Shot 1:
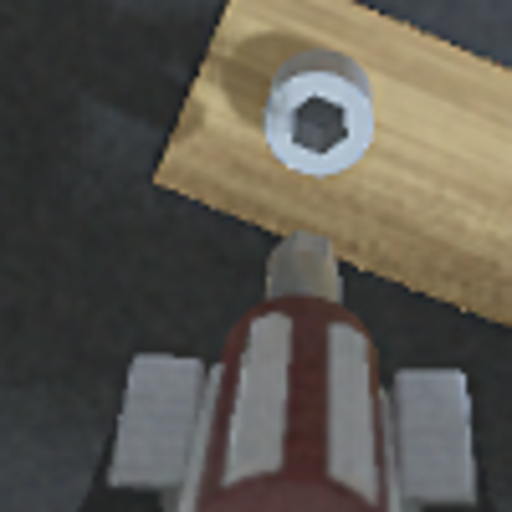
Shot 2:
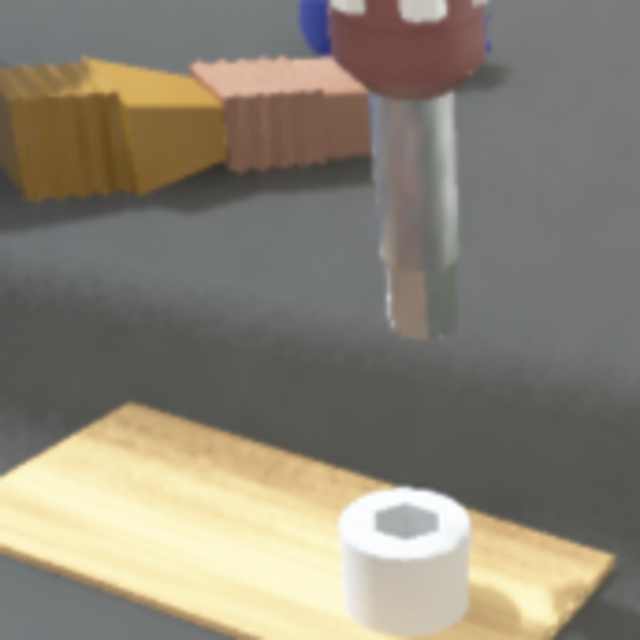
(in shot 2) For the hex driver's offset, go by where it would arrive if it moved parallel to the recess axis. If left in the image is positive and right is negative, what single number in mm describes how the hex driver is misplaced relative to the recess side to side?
-2 mm
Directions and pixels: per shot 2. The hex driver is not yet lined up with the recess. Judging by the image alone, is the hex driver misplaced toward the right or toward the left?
Toward the right
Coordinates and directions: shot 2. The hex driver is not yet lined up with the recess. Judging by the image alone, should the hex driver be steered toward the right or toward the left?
Toward the left
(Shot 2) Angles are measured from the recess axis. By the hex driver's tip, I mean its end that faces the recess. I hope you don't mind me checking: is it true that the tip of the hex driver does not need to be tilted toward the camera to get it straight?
No
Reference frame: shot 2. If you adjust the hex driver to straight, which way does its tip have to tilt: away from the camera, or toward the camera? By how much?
Toward the camera, 6 degrees
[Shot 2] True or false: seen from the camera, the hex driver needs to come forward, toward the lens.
True
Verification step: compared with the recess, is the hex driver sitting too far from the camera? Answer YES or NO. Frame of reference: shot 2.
YES
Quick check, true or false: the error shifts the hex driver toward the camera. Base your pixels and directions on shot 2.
False
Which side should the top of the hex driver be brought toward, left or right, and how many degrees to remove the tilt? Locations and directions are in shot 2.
Right, 3°
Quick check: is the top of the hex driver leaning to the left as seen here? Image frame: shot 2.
Yes.
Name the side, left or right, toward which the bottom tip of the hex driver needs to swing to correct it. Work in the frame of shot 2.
left
